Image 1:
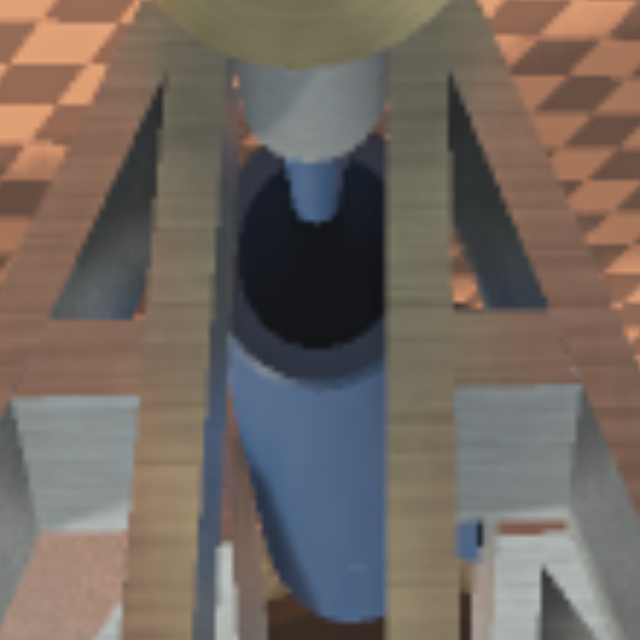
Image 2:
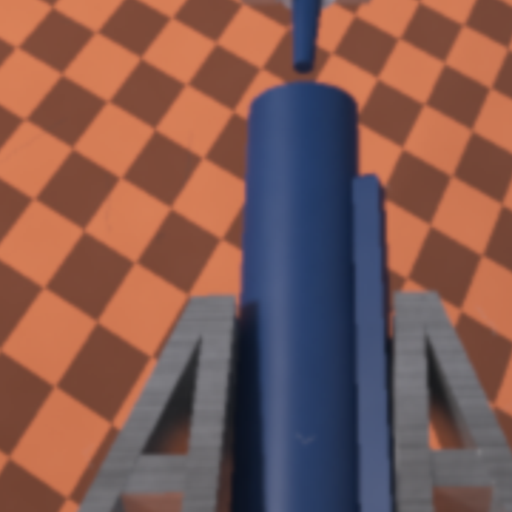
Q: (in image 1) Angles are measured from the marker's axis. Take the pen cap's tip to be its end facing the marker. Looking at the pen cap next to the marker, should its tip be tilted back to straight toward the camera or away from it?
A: Its tip should be tilted back away from the camera.

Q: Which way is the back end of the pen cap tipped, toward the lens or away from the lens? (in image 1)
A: Away from the lens

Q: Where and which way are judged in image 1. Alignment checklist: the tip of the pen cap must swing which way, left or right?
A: right
